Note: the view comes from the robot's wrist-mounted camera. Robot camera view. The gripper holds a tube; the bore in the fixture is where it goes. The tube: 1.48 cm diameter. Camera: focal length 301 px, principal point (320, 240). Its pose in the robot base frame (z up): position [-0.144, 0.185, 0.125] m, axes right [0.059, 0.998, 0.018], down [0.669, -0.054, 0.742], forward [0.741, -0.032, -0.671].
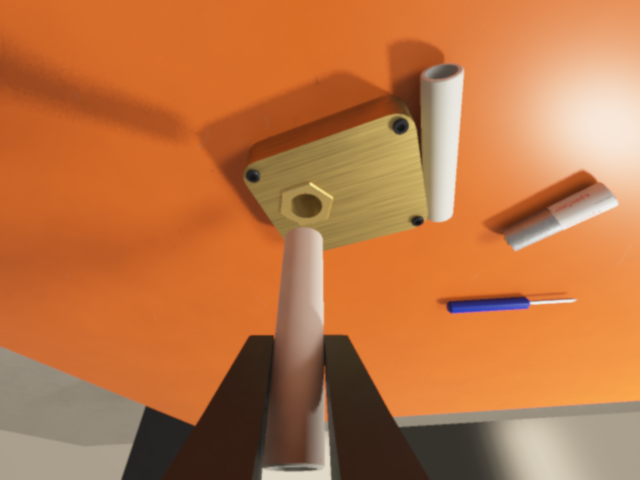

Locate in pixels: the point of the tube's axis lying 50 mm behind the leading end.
(297, 373)
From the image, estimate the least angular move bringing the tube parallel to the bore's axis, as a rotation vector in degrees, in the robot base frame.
[-1, 0, 0]
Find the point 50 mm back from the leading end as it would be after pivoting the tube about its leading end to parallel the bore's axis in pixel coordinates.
(300, 373)
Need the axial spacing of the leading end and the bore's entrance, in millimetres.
28.0 mm
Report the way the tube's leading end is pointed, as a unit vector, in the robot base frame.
[-0.01, 0.02, -1.00]
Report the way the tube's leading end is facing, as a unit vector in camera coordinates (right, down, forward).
[0.00, -0.75, 0.66]
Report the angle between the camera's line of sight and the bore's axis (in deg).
41.5°
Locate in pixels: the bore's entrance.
(306, 206)
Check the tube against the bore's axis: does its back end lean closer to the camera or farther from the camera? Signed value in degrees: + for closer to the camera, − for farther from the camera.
-0.5
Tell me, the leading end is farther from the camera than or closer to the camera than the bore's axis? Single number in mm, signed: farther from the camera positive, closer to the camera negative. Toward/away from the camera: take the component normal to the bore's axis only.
-7.2
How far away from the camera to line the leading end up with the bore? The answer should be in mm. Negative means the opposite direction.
7.2
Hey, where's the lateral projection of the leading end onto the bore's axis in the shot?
(305, 252)
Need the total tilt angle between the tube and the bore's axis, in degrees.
1.0°
